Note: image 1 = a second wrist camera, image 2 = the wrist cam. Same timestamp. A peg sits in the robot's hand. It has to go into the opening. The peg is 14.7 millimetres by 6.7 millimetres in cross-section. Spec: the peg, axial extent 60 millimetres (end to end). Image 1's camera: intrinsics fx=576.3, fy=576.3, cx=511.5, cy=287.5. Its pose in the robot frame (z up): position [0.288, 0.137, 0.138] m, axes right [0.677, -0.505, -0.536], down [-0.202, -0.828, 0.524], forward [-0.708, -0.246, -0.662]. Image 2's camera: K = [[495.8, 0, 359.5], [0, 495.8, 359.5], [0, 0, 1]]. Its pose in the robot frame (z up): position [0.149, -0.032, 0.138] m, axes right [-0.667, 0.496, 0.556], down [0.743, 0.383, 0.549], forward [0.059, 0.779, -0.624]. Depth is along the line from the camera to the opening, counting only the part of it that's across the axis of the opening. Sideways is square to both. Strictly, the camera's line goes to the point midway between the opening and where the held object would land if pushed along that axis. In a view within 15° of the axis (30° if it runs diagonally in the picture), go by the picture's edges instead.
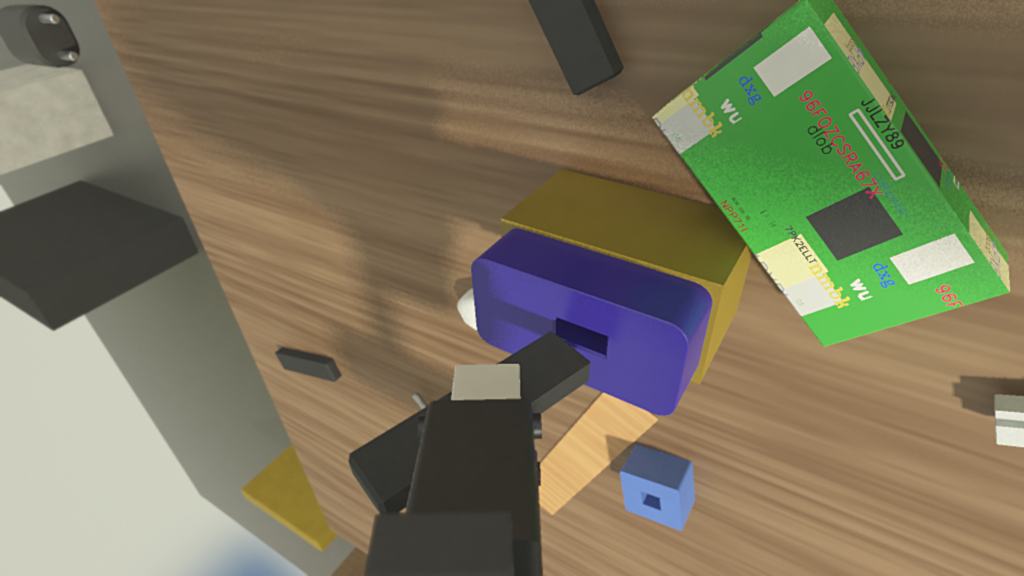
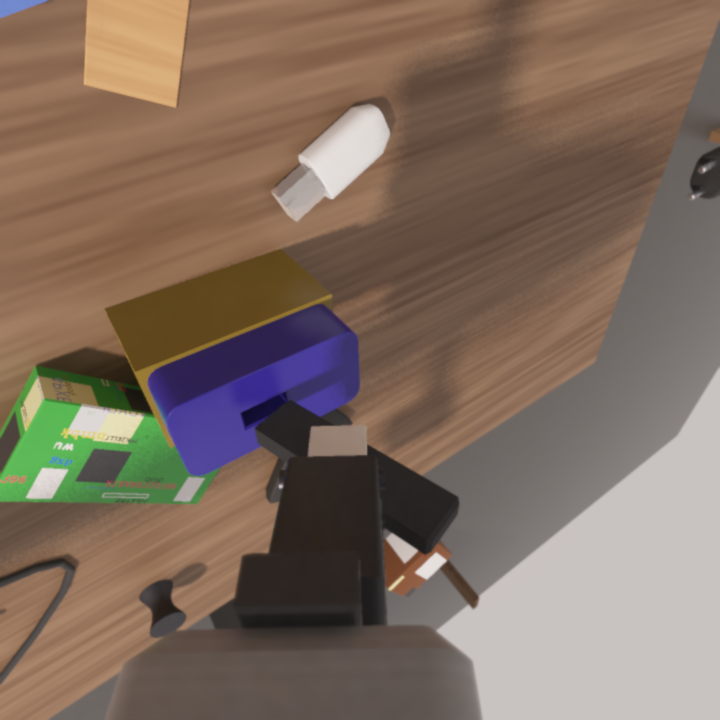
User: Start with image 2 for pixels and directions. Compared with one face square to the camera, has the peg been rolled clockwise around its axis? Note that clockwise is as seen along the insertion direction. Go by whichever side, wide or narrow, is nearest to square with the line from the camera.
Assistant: yes
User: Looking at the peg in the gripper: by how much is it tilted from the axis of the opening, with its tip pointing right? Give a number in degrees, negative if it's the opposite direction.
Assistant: -18
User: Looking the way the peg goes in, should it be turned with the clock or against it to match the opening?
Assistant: Against it
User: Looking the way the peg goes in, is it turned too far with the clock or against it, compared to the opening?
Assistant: With it
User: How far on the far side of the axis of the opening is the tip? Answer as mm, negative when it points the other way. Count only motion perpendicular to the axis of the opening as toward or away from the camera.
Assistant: -1.3
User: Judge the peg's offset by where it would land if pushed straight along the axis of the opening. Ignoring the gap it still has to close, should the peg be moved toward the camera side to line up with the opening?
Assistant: No
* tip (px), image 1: [572, 353]
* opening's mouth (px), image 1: [579, 337]
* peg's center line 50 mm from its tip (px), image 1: [405, 461]
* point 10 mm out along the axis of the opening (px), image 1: [560, 360]
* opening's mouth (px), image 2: [267, 410]
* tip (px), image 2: [271, 419]
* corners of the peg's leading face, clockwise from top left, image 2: [255, 427], [285, 402], [287, 413], [257, 437]
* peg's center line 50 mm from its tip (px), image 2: [411, 506]
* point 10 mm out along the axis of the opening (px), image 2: [281, 430]
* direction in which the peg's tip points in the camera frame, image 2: [-0.79, -0.38, 0.48]
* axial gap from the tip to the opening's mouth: 5.3 mm
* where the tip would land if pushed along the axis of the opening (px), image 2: [264, 409]
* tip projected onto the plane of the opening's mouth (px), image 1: [581, 341]
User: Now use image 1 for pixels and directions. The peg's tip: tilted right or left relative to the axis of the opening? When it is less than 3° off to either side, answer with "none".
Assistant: right
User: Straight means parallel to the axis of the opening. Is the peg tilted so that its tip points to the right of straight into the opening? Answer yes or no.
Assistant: yes
